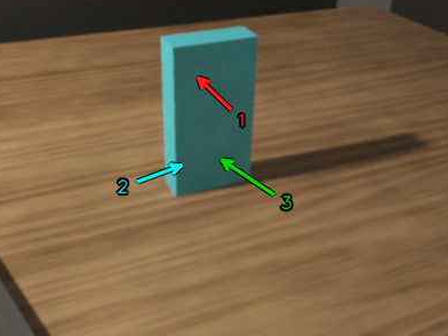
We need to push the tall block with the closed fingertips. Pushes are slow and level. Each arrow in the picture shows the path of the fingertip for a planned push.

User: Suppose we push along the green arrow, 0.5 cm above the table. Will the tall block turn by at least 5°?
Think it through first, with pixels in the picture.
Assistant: The push goes from (273, 194) to (222, 160).
In the picture, it goes mostly left.
The center of mass is at (209, 113). Projected to the push's height, it's at (208, 175).
The push's line passes above the center of mass.
Pushing left, above the center of mass, turns it counterclockwise.
Answer: Yes
